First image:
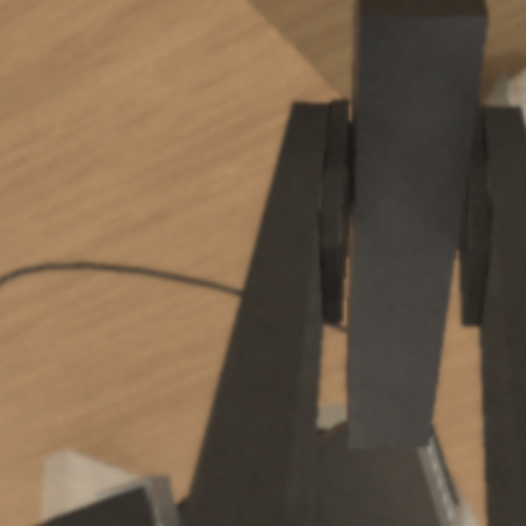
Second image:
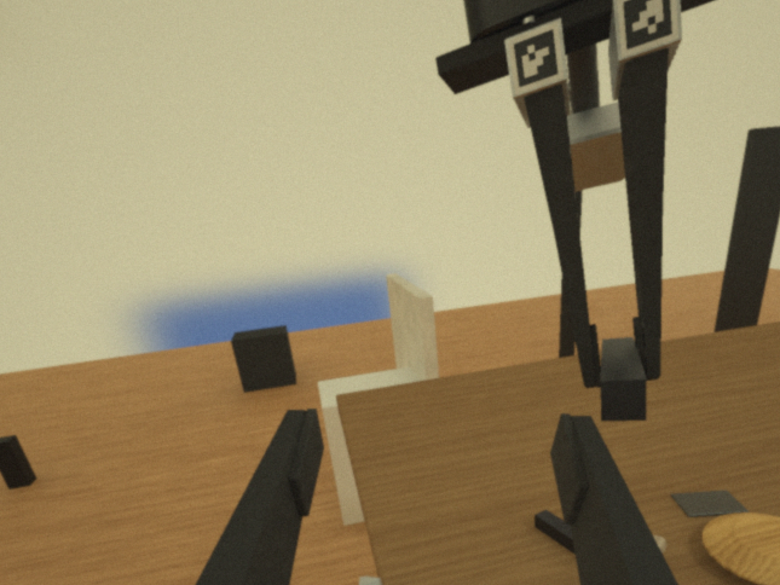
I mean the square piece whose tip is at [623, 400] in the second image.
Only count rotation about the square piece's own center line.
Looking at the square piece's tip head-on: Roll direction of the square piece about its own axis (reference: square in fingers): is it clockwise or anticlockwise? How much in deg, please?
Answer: clockwise, 5 degrees
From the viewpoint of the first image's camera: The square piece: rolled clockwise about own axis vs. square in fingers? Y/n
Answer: no
